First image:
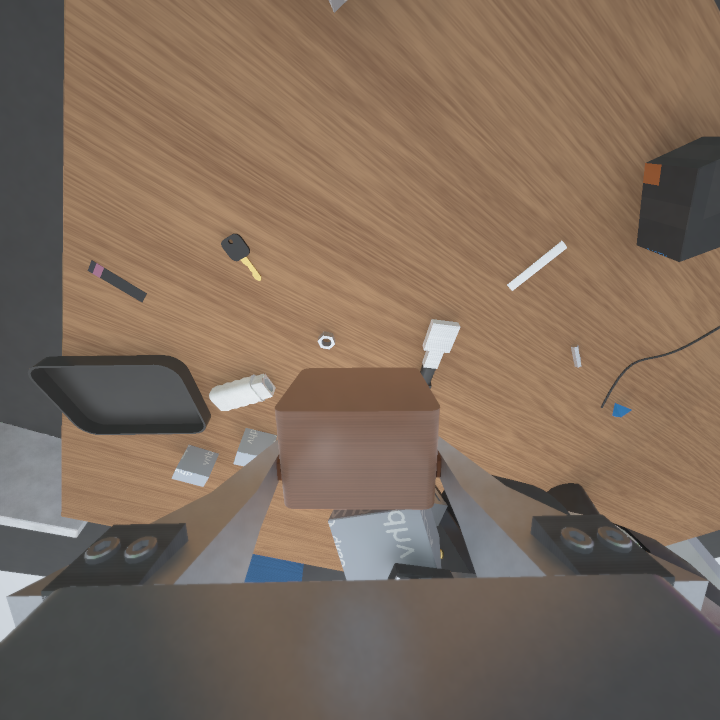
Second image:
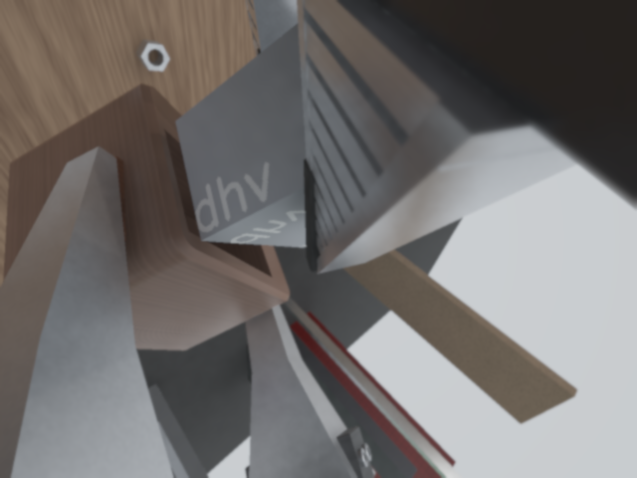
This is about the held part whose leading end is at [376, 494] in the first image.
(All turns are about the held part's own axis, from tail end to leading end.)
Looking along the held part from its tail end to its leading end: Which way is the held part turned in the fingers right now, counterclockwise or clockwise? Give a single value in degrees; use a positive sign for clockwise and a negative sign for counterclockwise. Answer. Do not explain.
-21.6
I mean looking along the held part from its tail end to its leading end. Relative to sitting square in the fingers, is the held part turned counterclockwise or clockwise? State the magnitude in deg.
21.6° counterclockwise
